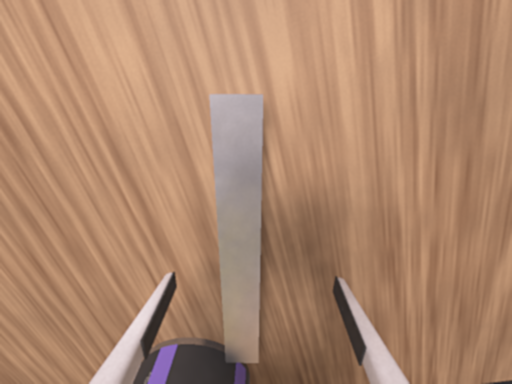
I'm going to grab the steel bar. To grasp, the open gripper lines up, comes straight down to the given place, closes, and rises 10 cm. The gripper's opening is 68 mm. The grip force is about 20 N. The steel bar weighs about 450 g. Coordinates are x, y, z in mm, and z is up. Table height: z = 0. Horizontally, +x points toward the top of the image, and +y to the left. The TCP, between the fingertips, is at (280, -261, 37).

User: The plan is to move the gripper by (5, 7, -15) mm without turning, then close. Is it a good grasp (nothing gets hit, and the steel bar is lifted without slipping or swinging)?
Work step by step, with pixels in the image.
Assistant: Open fingertips: (170, 247) and (311, 251)
Their height above the table: 22 mm
Way in: clear.
Between the pads: nothing. They close 5 mm short of it.
Answer: No
